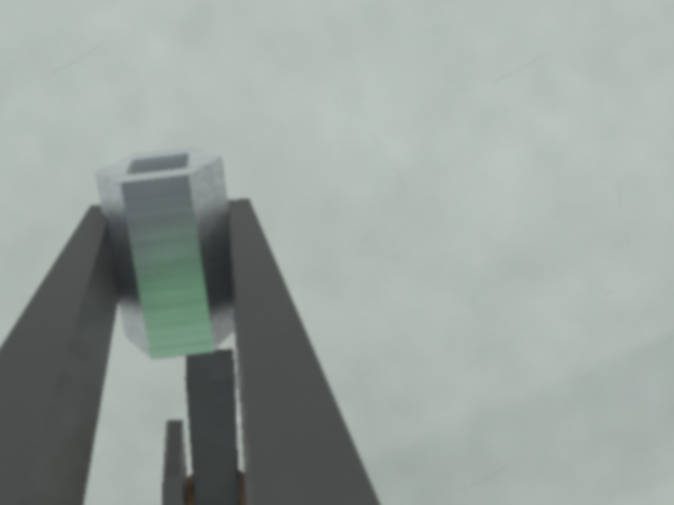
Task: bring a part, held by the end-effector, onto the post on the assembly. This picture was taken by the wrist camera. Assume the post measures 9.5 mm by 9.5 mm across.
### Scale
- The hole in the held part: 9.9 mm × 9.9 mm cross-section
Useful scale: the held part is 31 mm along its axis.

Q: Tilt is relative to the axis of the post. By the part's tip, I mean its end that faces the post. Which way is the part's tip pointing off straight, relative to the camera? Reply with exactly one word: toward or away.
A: toward
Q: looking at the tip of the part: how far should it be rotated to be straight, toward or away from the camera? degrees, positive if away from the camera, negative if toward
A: +7°
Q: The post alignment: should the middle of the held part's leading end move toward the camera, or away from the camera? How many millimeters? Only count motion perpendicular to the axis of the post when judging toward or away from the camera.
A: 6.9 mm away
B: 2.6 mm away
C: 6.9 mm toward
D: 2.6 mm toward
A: A
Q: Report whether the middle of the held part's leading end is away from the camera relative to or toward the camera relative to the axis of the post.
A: toward
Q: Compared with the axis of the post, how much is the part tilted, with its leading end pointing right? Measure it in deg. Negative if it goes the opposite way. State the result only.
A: +4
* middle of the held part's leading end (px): (184, 331)
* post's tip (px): (210, 364)
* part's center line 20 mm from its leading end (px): (167, 224)
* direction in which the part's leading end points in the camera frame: [0.11, 0.95, 0.30]
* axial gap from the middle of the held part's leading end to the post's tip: 12.8 mm
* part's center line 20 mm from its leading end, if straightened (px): (177, 229)
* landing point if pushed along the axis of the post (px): (188, 389)
